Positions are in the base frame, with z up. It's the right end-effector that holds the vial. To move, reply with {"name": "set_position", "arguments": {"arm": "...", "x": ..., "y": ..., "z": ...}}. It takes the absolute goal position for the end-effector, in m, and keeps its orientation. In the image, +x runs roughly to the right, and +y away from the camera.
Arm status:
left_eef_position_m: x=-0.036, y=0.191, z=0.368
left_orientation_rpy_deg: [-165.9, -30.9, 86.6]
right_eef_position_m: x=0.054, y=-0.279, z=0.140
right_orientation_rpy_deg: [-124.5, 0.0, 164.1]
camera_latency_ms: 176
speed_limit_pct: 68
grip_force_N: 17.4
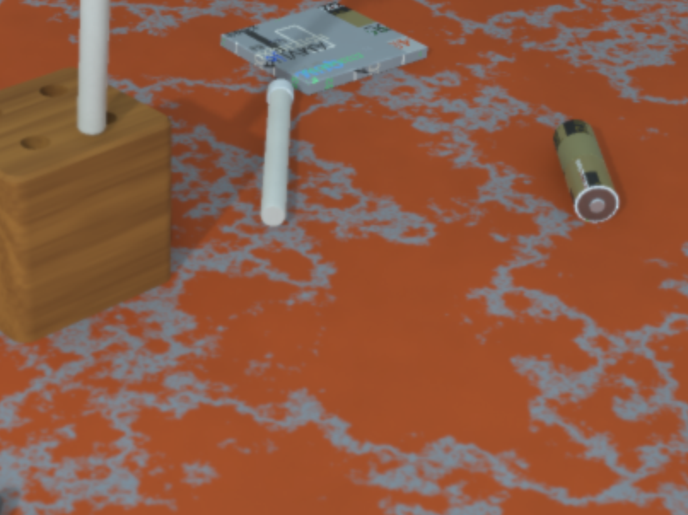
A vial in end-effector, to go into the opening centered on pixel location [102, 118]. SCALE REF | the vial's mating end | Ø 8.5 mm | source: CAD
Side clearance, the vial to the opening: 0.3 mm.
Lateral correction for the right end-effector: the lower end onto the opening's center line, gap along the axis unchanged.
{"name": "set_position", "arguments": {"arm": "right", "x": 0.056, "y": -0.269, "z": 0.140}}

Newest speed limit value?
68%
